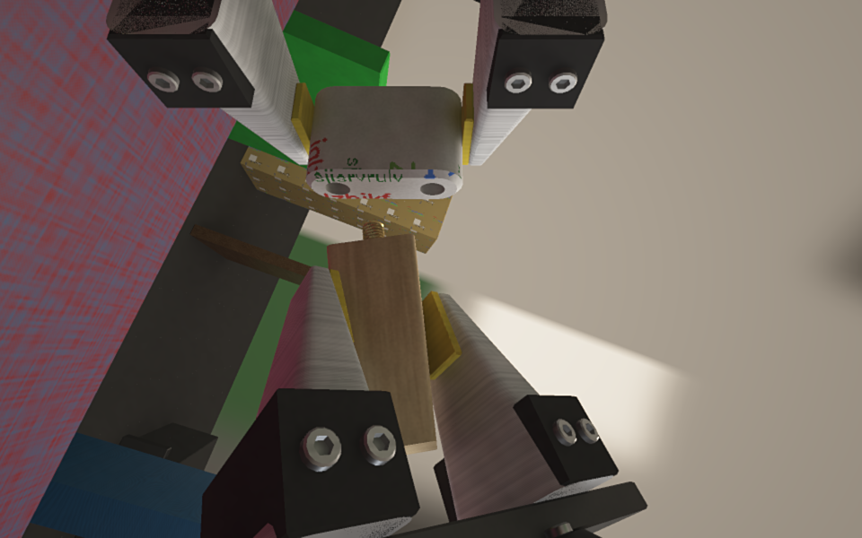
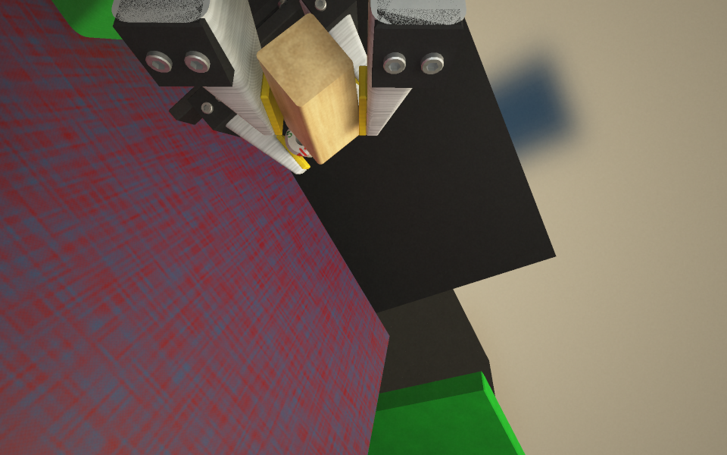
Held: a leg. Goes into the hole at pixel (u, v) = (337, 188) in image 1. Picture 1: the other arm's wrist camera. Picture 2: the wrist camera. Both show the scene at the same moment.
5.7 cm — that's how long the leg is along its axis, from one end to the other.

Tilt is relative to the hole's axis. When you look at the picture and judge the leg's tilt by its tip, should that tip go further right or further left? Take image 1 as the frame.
The tip should go further right.
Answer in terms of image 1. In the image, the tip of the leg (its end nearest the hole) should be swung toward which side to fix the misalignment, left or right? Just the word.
right
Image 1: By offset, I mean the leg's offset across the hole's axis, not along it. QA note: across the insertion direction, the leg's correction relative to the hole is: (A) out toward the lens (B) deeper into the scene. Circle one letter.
A
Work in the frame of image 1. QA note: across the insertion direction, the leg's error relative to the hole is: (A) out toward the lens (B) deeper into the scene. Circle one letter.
B
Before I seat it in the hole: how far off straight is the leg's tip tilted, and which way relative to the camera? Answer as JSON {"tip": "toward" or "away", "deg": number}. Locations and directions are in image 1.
{"tip": "away", "deg": 13}
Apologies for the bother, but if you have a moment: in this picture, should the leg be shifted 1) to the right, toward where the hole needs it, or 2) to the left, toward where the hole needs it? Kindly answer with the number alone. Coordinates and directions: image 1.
2
